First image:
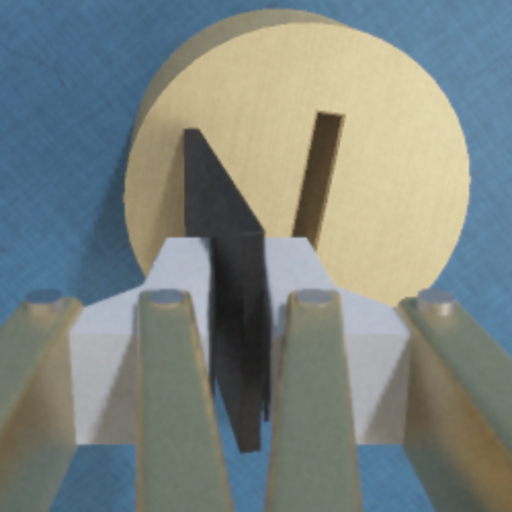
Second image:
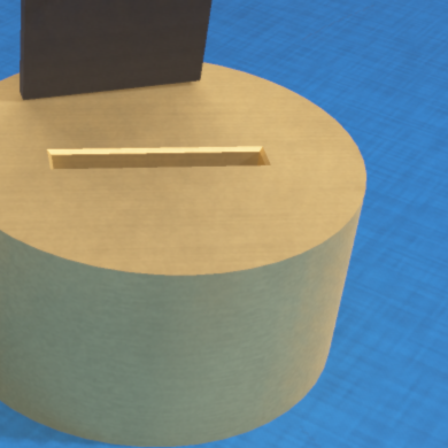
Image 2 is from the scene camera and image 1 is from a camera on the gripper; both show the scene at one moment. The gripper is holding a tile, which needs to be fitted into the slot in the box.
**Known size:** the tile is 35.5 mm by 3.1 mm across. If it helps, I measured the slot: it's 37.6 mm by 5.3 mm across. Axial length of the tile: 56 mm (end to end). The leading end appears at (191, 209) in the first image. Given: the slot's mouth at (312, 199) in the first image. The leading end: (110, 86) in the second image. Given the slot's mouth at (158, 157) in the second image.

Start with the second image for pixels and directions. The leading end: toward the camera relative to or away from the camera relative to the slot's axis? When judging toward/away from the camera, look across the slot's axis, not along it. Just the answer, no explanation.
Away
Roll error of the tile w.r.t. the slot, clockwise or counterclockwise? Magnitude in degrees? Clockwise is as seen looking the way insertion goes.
Counterclockwise, 9.5 deg
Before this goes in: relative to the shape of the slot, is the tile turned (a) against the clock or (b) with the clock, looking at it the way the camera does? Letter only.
a
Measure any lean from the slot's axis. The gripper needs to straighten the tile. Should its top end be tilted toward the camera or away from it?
away
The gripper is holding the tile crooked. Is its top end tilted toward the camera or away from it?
toward
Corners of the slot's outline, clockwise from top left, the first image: (318, 113), (342, 116), (307, 280), (284, 277)
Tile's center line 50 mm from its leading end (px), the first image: (243, 328)
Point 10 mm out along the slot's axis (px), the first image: (322, 215)
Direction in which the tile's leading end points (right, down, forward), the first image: [-0.20, -0.31, 0.93]
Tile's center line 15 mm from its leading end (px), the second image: (116, 18)
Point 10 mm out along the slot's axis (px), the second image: (163, 107)
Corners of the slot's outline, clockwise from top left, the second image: (51, 151), (260, 148), (266, 163), (53, 167)
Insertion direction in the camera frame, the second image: [-0.04, 0.80, 0.60]
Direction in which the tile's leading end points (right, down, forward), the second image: [-0.05, 0.72, 0.69]
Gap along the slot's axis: 0.7 mm
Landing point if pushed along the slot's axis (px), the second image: (110, 89)
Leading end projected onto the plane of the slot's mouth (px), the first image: (191, 208)
